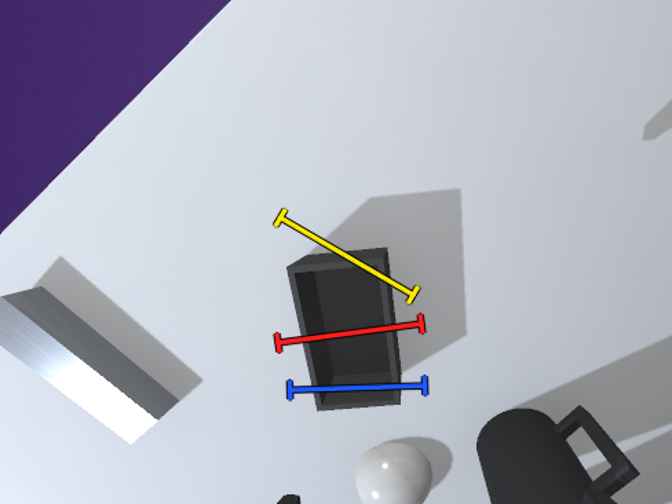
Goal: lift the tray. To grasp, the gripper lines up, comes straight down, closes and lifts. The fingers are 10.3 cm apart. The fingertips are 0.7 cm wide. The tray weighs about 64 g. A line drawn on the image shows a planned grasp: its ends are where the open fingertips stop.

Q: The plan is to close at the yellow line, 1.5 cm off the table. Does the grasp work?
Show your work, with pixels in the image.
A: Open fingertips: (280, 217) and (413, 294)
Way in: clear.
The fingers overlap it by 3.1 cm from their tips.
They meet a corner or a slope.
That's too steep for friction to hold.
Answer: No.
